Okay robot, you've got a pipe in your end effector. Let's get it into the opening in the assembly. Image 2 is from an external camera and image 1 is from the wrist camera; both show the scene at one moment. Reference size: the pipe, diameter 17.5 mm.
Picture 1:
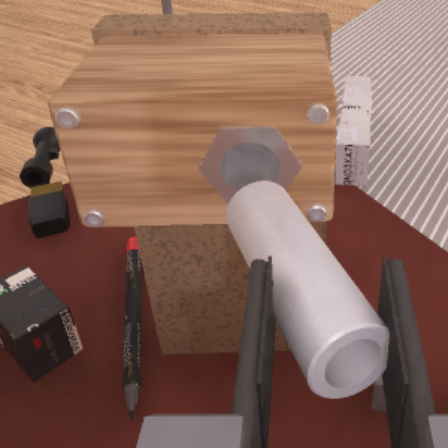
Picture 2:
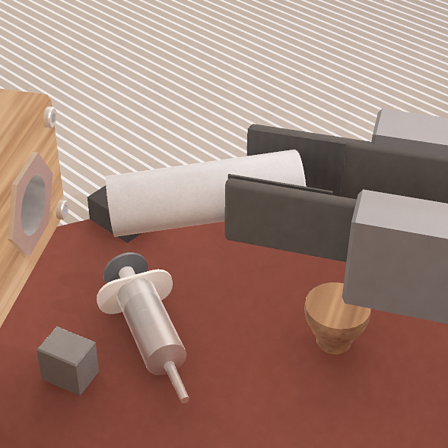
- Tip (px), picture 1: (258, 210)
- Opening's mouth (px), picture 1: (250, 167)
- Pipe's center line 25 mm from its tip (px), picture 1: (293, 266)
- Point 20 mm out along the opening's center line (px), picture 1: (246, 208)
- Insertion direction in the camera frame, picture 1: [-0.04, -0.53, 0.84]
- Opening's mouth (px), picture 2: (33, 205)
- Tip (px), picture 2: (110, 206)
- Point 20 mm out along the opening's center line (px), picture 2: (99, 215)
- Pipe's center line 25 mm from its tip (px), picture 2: (197, 194)
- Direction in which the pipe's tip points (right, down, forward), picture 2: [-0.99, 0.14, 0.01]
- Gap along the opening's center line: 22 mm
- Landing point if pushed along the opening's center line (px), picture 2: (37, 195)
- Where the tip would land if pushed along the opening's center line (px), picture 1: (261, 164)

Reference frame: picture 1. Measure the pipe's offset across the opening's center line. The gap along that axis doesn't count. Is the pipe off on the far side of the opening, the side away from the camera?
No

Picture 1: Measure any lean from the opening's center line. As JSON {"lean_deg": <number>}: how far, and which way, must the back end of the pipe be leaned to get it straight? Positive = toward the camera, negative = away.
{"lean_deg": -7}

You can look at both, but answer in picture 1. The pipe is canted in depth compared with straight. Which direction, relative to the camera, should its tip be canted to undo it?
Toward the camera
